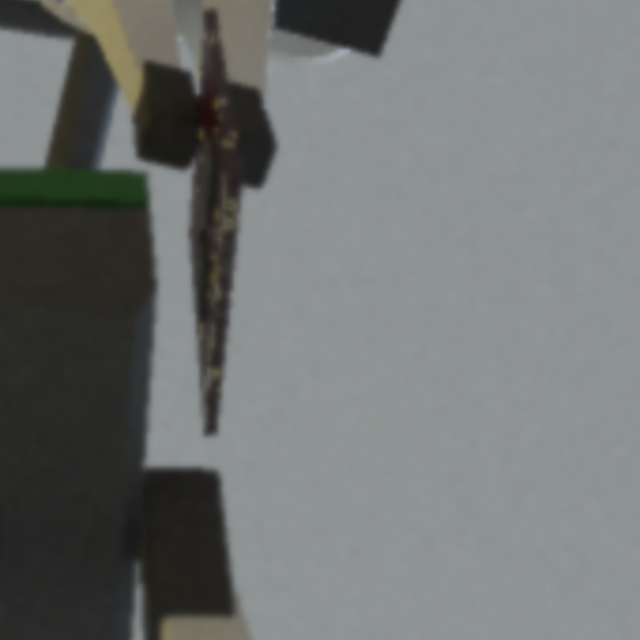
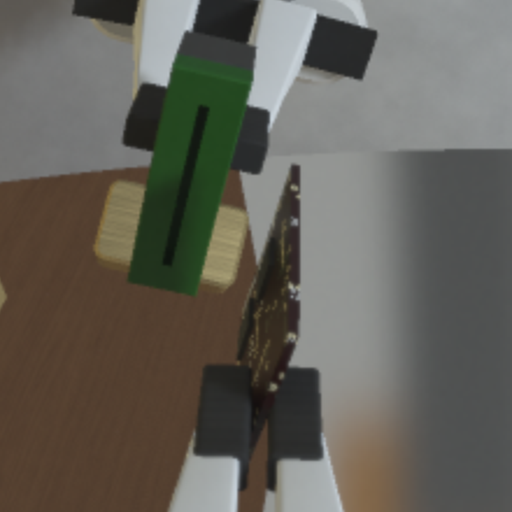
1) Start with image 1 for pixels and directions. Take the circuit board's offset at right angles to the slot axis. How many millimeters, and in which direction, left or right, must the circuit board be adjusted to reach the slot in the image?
18 mm, left
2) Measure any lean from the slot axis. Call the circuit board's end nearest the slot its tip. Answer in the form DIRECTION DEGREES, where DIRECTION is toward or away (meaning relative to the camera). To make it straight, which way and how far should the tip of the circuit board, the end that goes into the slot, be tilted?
toward 5
